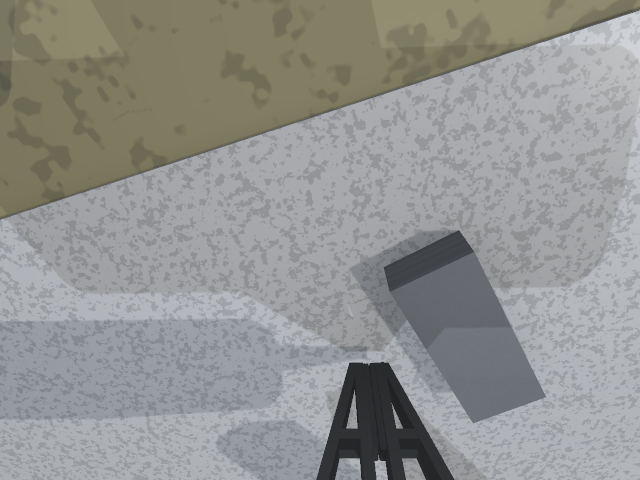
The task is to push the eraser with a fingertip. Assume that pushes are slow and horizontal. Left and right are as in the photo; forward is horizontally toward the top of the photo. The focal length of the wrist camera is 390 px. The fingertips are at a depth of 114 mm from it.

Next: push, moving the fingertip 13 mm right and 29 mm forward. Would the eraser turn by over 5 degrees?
Yes.
